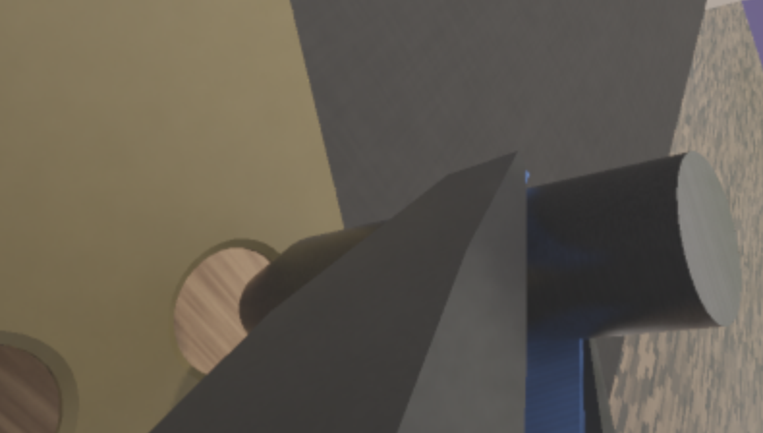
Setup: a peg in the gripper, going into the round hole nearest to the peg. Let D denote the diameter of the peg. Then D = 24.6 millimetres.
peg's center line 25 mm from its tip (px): (354, 292)
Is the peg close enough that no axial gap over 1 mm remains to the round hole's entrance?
yes
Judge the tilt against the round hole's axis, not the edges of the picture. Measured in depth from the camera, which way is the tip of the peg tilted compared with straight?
Away from the camera
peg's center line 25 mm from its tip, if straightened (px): (357, 298)
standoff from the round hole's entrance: 0.6 mm
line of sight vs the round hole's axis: 35 degrees
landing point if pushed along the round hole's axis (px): (270, 305)
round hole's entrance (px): (239, 309)
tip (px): (272, 304)
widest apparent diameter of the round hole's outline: 133 px
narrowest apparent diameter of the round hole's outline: 109 px
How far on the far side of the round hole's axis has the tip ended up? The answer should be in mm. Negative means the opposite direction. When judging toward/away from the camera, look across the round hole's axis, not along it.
7.1
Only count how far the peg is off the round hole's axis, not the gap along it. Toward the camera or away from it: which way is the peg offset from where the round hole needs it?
Away
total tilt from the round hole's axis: 3 degrees
